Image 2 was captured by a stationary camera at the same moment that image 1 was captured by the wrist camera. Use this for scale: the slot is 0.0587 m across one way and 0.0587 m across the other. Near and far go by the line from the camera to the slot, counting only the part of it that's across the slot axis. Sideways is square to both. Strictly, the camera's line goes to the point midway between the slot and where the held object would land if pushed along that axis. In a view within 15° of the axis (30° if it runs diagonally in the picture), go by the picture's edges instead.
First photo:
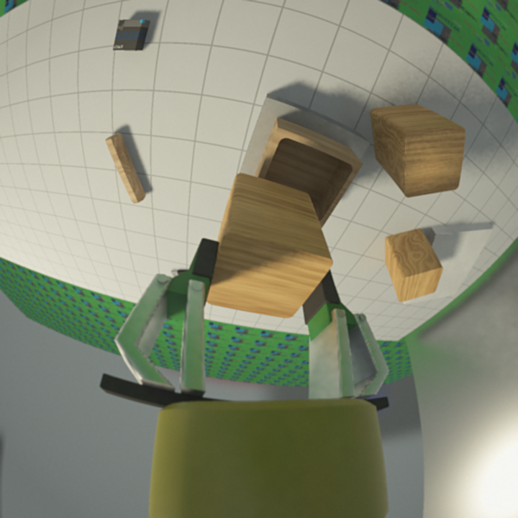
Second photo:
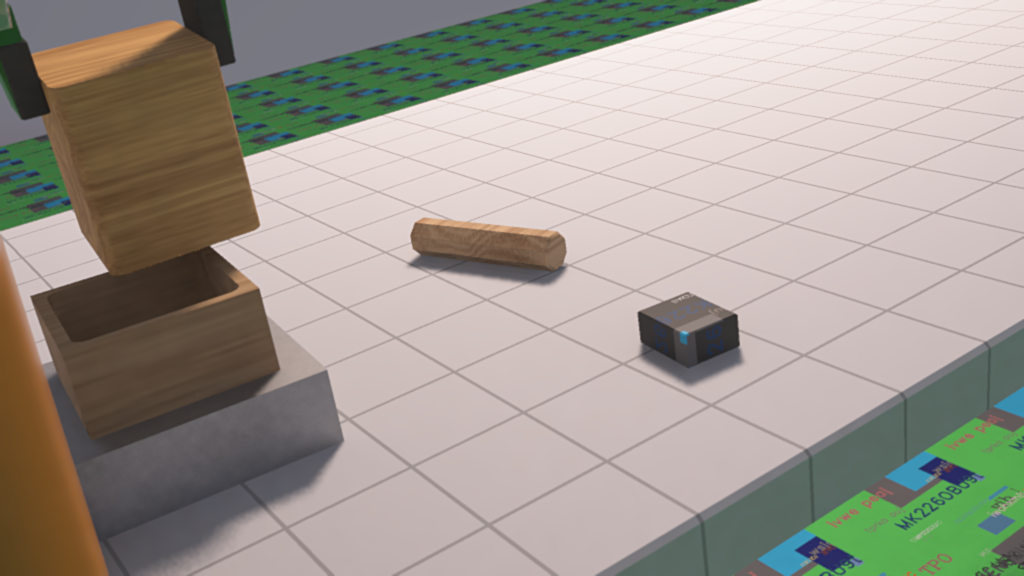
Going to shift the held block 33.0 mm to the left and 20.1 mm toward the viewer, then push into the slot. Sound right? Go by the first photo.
No. That move goes the wrong way. Swing the held block's rear end 4° to the left and 4° away from the viewer, pivoting on its leading end. Move the held block 33.0 mm to the right and 20.1 mm toward the viewer. Then guide it straight in.
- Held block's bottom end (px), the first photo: (262, 214)
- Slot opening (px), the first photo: (303, 183)
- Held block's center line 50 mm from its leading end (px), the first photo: (263, 258)
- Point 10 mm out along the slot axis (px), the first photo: (305, 190)
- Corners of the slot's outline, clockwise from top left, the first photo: (281, 135), (355, 166), (319, 222), (254, 201)
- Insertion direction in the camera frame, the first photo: [0.05, -0.74, 0.68]
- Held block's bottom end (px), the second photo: (169, 228)
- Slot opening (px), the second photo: (140, 292)
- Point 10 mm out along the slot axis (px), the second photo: (133, 266)
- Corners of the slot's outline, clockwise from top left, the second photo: (44, 295), (196, 247), (242, 288), (73, 345)
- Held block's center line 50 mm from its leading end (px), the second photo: (132, 107)
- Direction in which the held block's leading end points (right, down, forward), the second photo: [0.12, 0.87, 0.48]
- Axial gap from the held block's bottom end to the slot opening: 10.1 mm
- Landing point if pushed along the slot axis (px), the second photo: (176, 252)
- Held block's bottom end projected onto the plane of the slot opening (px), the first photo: (262, 207)
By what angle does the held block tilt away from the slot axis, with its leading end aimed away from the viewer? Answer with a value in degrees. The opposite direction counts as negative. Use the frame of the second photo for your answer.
5
